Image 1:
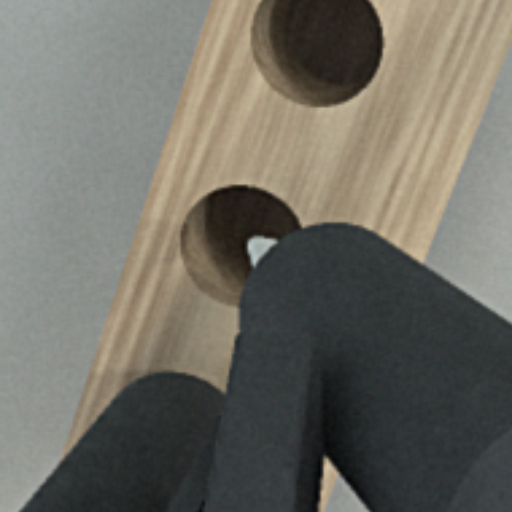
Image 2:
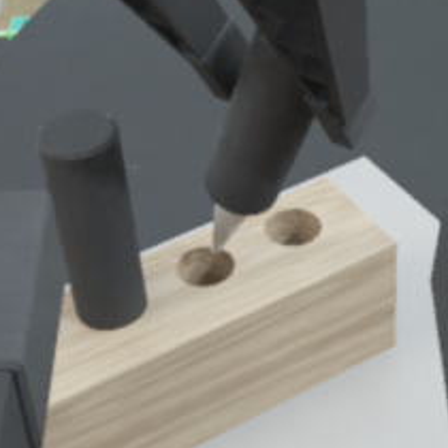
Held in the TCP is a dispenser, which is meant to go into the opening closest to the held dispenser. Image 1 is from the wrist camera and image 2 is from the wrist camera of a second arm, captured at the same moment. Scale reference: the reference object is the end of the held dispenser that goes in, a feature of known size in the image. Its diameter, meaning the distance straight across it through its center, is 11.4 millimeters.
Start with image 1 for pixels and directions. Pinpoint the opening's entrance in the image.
(243, 247)

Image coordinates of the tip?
(257, 246)

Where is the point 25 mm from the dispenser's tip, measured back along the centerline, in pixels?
(316, 300)

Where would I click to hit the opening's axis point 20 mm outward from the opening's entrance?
(210, 287)

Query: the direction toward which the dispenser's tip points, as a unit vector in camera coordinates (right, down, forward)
[-0.40, -0.31, 0.86]

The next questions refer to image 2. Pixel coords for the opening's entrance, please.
(205, 266)

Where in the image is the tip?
(215, 249)

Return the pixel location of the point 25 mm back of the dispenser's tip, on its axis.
(237, 194)

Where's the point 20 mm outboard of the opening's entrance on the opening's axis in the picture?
(198, 207)

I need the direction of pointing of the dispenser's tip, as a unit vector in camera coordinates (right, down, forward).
[-0.24, 0.54, 0.81]

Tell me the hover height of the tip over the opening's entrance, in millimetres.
6

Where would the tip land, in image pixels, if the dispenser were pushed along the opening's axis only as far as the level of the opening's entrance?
(217, 266)

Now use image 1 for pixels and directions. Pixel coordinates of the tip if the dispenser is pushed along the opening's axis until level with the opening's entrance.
(265, 235)

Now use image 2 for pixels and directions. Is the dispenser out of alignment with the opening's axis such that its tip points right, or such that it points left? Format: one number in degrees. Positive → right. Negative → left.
-15.6

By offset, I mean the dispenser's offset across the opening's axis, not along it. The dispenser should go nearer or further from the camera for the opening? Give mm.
Further, 1 mm.

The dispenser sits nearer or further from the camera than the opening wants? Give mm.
Nearer, 1 mm.

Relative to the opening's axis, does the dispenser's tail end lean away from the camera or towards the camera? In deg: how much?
17.4 degrees towards

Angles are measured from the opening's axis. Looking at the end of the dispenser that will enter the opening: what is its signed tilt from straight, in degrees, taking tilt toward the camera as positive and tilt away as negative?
-17.4°

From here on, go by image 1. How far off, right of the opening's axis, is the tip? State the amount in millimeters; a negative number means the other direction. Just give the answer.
3

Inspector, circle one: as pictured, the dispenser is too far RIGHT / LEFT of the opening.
Right
